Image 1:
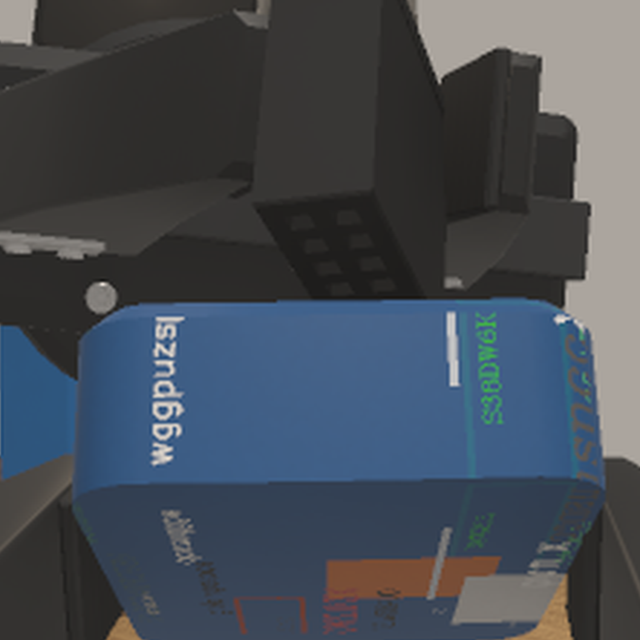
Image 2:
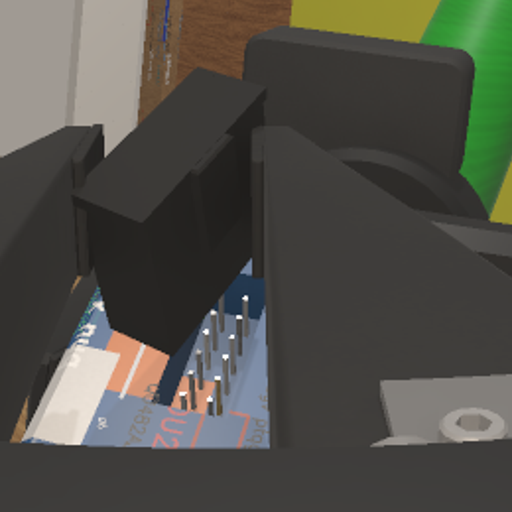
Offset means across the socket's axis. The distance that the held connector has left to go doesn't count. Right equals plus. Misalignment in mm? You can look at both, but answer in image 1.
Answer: 3 mm
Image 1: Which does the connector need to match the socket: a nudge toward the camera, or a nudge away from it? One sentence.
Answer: It needs a nudge away from the camera.
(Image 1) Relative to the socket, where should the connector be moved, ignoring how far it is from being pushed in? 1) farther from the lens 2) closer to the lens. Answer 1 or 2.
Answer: 1
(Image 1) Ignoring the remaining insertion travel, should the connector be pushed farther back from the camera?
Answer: Yes.
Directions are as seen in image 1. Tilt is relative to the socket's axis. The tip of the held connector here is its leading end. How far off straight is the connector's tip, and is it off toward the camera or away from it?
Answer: 2°, toward the camera
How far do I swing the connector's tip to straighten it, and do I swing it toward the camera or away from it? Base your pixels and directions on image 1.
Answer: 2°, away from the camera
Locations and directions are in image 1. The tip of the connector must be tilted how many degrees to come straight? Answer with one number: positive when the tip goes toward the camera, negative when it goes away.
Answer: -2°
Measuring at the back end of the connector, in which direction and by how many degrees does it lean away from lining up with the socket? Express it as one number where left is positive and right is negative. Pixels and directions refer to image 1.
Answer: -4°
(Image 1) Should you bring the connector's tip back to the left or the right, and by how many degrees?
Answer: The right, 4°
